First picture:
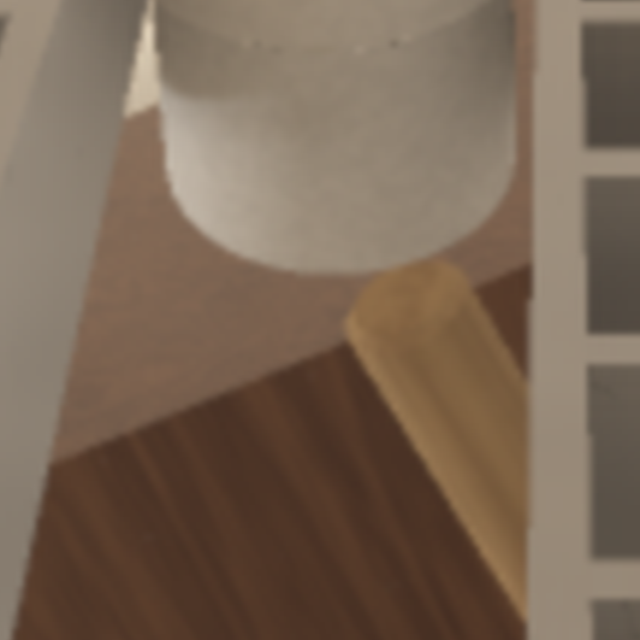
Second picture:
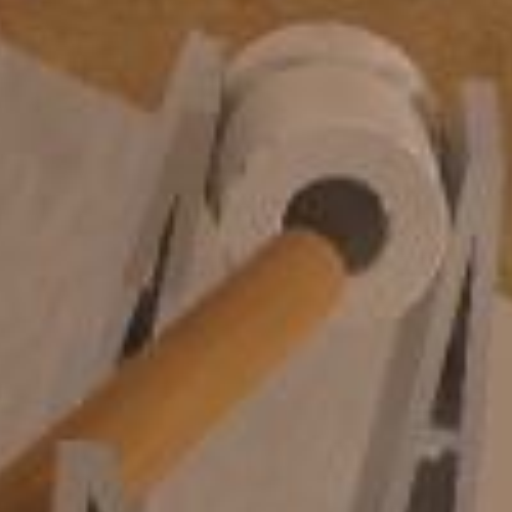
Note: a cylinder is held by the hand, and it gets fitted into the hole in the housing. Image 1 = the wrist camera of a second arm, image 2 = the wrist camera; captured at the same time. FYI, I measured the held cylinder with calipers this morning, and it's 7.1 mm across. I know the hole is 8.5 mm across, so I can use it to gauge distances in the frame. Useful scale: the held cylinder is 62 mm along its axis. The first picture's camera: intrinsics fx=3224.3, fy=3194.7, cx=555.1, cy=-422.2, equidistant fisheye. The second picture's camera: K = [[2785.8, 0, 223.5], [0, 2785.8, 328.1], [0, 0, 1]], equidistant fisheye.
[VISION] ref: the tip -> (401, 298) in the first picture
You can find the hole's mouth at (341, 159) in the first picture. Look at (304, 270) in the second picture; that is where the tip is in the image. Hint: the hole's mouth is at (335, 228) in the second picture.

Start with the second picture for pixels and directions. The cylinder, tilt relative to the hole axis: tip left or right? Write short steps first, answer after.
Tip at (304, 270)
30 mm back along its center line: (145, 416)
If it were straight, that would be at (325, 428)
The difference has a component of 177.0 px left
At about 15.22 px/mm, that's 177.0 / 15.22 = 11.6 mm
Its tail end leans asin(11.6 / 30) = 23° that way, so its tip points right
Final answer: right
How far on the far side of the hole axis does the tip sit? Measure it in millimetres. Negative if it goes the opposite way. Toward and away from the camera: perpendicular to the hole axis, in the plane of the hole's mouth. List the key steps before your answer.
The second picture: tip at (304, 270), hole at (335, 228)
The first picture: tip at (401, 298), hole at (341, 159)
Let g be the gap along the axis, d the offset away from the second picture's camera, and s the offset to the right in the second picture
s ≈ -2.8 mm
In the second picture it looks 2.7 mm out along the axis: 0.34 g + 0.94 d + 0.02 s = 2.7
In the first picture it looks 7.7 mm out along the axis: 0.74 g + 0.62 d - 0.27 s = 7.7
Solving: g = 9.9 mm, d = -0.7 mm
Final answer: -0.7
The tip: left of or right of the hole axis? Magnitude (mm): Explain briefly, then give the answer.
Tip at (304, 270), hole at (335, 228)
Gap along the axis ≈ 9.9 mm
Pushed straight in, it lands at (299, 227)
Its miss has a component of 35.2 px left
Scale that way ≈ 12.71 px/mm
Offset = 35.2 / 12.71 = 2.8 mm
Final answer: left, 2.8 mm
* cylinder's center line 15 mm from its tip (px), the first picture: (511, 480)
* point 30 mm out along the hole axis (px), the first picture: (363, 533)
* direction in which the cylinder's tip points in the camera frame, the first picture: [-0.39, -0.82, -0.43]
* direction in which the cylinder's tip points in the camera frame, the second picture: [0.38, -0.34, 0.86]
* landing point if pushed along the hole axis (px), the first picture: (395, 164)
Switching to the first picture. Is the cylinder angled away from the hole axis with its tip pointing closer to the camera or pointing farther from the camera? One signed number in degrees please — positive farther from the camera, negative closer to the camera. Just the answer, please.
6
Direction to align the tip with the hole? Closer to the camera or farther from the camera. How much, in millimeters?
farther, 0.6 mm
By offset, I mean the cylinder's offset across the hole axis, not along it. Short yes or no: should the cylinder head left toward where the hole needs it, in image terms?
Yes
